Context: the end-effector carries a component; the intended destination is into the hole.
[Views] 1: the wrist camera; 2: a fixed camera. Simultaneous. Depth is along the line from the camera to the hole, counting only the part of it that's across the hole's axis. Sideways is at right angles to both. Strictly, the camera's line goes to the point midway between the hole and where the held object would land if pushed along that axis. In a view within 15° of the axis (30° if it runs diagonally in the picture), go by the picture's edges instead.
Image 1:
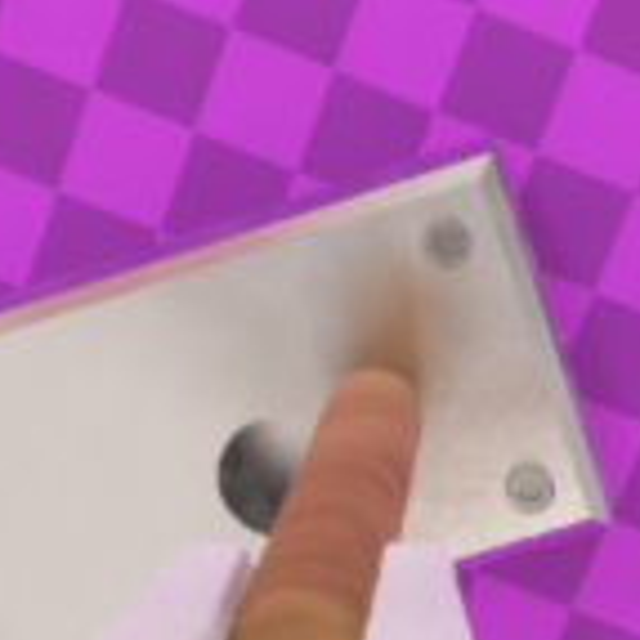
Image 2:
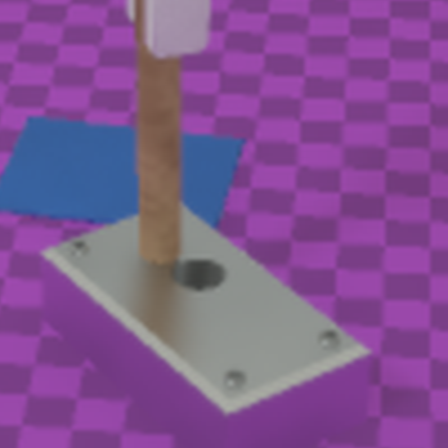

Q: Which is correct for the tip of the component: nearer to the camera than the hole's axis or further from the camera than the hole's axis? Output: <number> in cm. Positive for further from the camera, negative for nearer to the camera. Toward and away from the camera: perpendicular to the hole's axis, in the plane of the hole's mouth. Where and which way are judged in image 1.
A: -0.79
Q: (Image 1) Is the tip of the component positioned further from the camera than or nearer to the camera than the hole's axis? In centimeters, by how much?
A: nearer, 0.79 cm
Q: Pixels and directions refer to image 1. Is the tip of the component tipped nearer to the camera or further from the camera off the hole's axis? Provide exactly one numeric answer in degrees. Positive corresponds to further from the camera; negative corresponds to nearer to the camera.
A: 1
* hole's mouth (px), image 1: (279, 478)
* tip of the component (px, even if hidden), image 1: (374, 416)
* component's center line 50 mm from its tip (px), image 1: (317, 598)
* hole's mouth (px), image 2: (199, 274)
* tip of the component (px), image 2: (160, 254)
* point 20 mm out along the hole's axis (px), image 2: (200, 186)
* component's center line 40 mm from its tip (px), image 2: (158, 77)
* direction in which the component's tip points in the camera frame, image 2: [0.04, 0.84, 0.54]
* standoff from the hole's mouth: 0.02 cm
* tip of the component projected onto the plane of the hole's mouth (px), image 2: (160, 255)
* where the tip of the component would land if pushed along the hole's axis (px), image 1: (374, 415)
